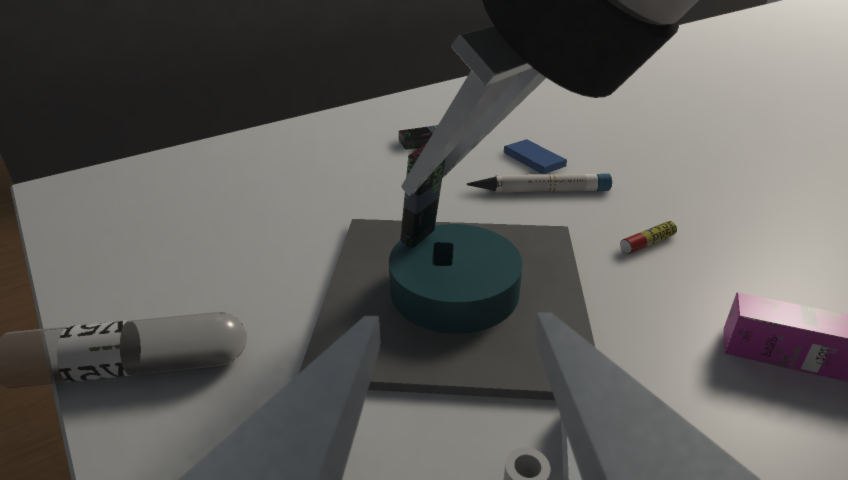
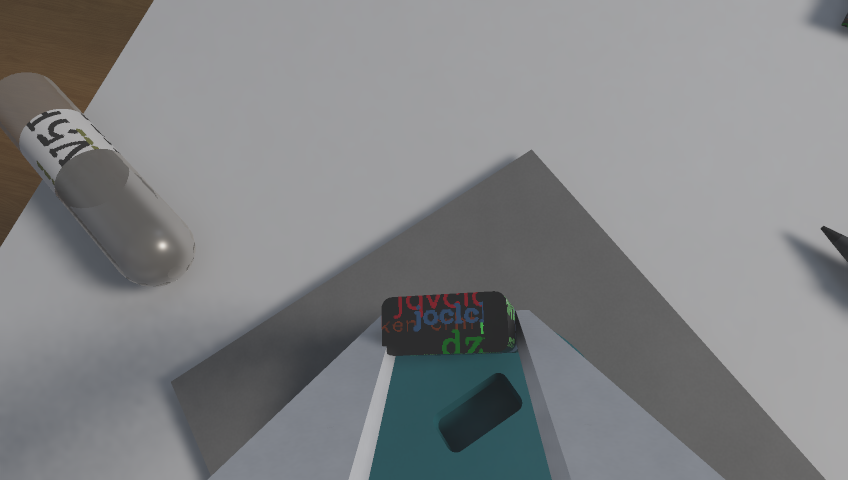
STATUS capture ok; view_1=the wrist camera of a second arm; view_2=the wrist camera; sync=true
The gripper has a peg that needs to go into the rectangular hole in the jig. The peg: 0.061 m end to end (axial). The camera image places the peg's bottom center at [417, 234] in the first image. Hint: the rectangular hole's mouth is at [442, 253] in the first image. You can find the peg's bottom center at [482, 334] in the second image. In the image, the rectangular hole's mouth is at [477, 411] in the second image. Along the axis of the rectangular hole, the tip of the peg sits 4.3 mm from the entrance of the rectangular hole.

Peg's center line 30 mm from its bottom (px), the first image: [422, 196]
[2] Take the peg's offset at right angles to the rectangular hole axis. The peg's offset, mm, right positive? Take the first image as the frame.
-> -15 mm
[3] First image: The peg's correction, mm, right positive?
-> 15 mm
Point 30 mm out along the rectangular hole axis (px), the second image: [471, 397]
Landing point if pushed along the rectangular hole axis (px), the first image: [417, 240]
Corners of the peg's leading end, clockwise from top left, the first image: [398, 240], [422, 221], [435, 229], [412, 248]
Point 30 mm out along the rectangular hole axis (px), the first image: [443, 209]
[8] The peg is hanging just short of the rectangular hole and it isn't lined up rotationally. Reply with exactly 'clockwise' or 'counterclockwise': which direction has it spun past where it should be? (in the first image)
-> clockwise
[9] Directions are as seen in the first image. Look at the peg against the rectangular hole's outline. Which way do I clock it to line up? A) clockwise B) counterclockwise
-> B
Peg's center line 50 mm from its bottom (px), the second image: [453, 326]
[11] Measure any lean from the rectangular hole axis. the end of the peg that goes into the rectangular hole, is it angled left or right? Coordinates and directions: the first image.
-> left
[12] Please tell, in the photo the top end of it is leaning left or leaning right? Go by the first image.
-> right
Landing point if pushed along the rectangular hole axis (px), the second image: [482, 338]
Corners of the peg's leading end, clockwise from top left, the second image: [441, 317], [522, 313], [524, 352], [443, 355]
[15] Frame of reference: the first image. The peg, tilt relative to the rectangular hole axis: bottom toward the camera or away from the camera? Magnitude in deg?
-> Away, 11°
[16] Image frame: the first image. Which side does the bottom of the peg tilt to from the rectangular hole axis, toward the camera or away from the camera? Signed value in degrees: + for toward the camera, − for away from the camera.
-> -11
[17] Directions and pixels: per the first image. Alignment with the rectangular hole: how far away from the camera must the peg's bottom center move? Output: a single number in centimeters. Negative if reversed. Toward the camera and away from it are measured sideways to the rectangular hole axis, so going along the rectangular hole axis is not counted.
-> -1.4
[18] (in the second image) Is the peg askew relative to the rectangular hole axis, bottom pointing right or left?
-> Right
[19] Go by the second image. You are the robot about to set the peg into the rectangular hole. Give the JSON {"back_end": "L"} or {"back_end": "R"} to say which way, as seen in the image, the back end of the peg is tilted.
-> {"back_end": "L"}
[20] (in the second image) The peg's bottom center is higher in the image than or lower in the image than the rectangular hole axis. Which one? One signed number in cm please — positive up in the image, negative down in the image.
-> +2.0
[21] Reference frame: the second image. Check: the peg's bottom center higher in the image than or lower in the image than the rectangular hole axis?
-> Higher
